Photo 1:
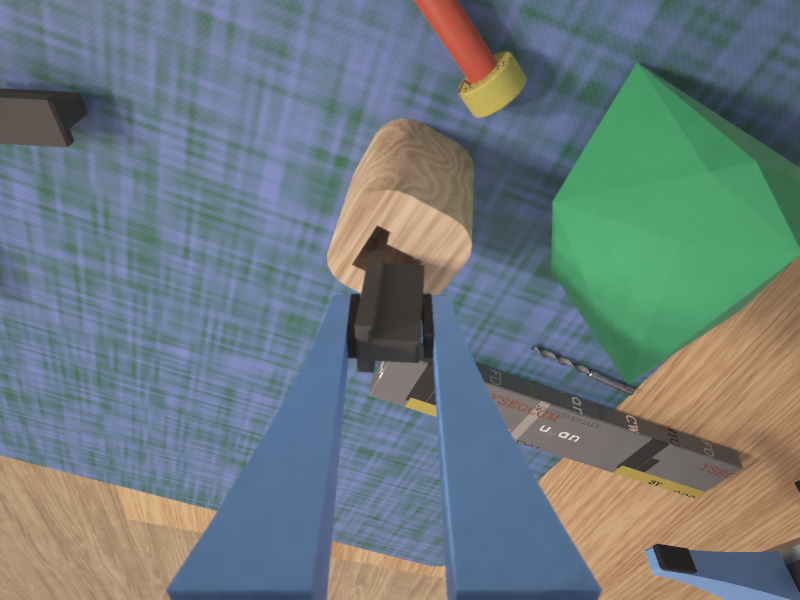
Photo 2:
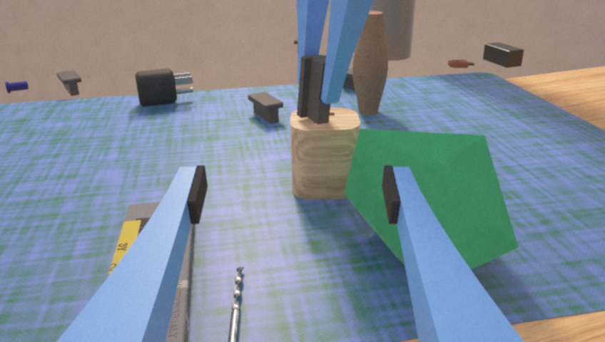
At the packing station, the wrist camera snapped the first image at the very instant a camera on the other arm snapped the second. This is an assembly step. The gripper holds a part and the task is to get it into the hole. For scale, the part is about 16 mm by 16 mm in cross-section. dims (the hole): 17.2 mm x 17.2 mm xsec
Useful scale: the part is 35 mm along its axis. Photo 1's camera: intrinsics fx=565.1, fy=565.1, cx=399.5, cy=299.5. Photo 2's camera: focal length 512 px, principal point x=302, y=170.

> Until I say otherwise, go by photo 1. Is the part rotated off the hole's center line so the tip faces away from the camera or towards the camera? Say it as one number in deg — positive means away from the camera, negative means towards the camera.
5
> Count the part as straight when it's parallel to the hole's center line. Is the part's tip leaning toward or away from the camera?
It's leaning away from the camera.
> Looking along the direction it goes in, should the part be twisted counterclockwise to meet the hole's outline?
No.
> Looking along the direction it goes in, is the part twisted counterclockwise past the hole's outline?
Yes.
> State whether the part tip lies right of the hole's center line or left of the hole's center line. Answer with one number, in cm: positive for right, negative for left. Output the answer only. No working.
0.30
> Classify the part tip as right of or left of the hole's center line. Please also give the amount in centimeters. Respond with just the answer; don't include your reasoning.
right, 0.30 cm
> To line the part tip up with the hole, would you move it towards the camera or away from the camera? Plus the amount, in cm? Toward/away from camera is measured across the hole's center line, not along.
towards, 0.42 cm
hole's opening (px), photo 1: x=389, y=258
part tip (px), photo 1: x=397, y=272
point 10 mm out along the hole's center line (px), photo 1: x=385, y=280
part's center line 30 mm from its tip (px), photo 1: x=389, y=340
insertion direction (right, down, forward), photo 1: [0.11, -0.68, 0.73]
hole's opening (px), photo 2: x=320, y=117
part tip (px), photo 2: x=315, y=119
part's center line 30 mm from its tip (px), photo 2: x=320, y=67
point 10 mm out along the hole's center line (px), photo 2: x=320, y=101
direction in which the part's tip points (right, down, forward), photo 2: [-0.08, 0.90, 0.43]
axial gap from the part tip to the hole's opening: 0.07 cm
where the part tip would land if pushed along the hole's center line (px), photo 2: x=315, y=120
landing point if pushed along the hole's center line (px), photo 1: x=397, y=271
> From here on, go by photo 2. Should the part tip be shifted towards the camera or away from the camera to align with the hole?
away
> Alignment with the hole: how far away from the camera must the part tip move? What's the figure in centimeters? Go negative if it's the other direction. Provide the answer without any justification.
0.44
